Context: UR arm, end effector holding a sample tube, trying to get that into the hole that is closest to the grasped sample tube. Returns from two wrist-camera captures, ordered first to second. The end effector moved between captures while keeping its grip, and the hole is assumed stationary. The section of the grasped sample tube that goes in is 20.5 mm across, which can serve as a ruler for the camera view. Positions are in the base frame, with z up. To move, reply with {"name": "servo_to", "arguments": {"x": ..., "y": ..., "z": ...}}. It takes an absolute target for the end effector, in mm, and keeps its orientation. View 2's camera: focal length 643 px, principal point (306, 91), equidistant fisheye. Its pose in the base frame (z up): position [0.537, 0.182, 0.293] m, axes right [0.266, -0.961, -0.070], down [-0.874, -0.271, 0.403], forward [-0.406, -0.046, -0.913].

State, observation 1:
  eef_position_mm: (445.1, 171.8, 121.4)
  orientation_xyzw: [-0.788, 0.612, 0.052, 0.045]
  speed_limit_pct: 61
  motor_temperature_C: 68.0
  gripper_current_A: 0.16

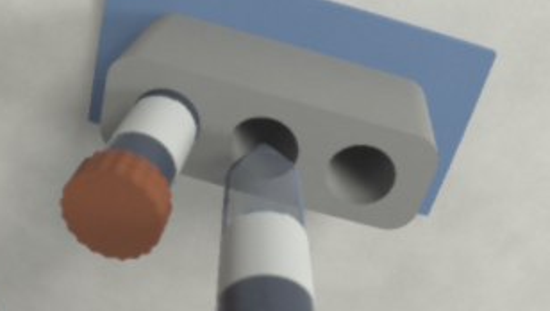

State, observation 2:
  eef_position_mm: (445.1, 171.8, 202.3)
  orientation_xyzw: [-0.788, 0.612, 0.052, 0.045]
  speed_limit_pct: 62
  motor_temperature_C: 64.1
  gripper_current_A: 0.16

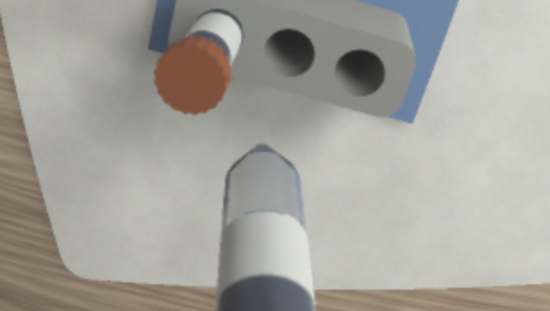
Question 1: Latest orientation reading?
[-0.788, 0.612, 0.052, 0.045]
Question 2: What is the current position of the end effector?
(445.1, 171.8, 202.3)
